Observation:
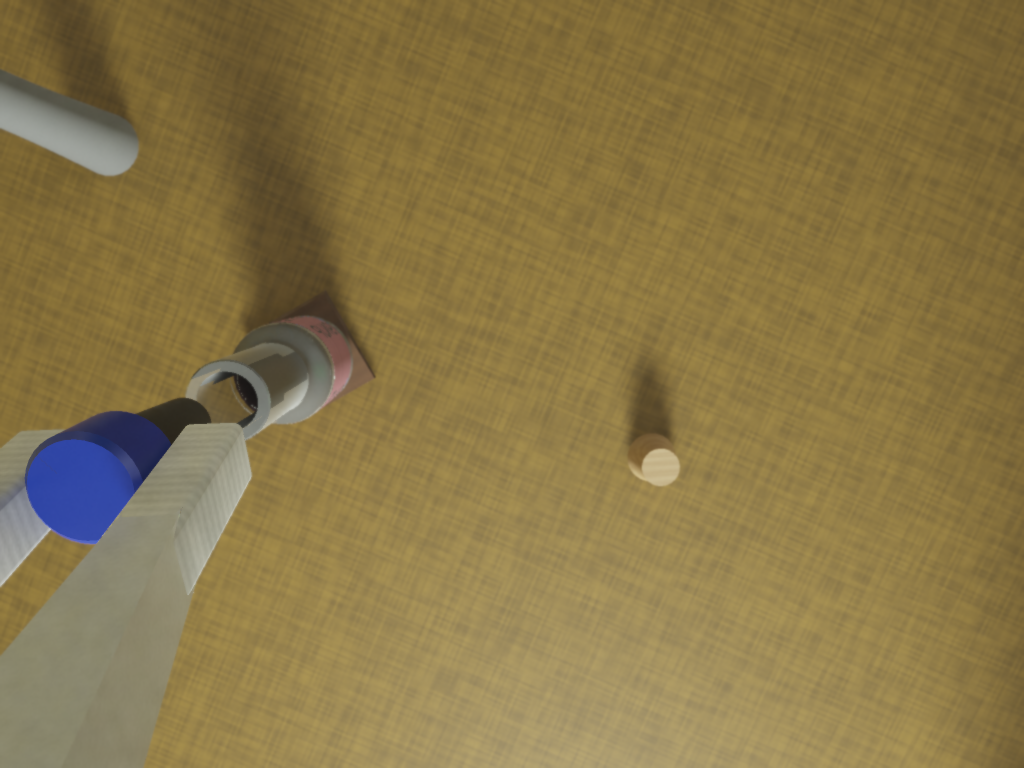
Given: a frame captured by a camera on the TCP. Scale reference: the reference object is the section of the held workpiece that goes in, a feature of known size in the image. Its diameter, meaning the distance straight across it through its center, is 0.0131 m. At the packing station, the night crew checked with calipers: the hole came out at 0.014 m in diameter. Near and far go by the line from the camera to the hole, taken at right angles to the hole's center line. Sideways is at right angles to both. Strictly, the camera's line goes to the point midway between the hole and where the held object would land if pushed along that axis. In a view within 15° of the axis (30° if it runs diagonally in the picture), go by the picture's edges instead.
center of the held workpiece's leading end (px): (185, 422)
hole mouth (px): (227, 401)
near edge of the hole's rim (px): (254, 388)
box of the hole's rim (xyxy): [196, 371, 258, 431]
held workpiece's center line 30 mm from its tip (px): (102, 476)
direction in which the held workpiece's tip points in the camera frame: [0.02, -0.24, 0.97]
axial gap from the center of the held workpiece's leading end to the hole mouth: 0.0236 m
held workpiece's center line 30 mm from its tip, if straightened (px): (108, 462)
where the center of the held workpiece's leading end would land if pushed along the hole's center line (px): (227, 401)
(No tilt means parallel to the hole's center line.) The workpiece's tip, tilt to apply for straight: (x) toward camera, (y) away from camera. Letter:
y
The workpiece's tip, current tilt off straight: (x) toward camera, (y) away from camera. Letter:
x
